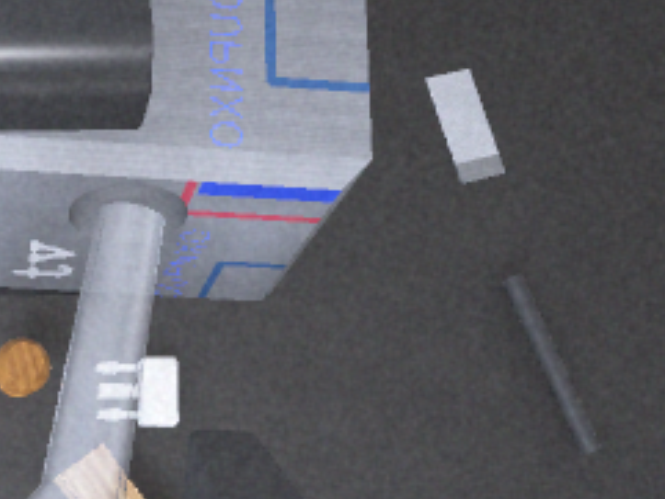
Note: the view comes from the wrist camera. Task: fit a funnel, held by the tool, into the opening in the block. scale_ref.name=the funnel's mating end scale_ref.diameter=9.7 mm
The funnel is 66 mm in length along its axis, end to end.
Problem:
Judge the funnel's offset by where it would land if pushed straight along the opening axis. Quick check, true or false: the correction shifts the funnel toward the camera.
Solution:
False
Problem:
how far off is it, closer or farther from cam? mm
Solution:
closer, 3.4 mm
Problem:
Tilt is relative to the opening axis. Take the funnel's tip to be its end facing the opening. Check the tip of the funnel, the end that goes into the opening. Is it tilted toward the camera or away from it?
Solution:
Toward the camera
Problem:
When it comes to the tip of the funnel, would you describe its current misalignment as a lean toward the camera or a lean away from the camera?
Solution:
Toward
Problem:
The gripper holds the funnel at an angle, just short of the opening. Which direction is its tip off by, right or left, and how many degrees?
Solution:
Right, 9 degrees
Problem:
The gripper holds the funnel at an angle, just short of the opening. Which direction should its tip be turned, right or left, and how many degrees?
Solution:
Left, 9 degrees
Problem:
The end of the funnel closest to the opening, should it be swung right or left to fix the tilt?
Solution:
It should be swung left.
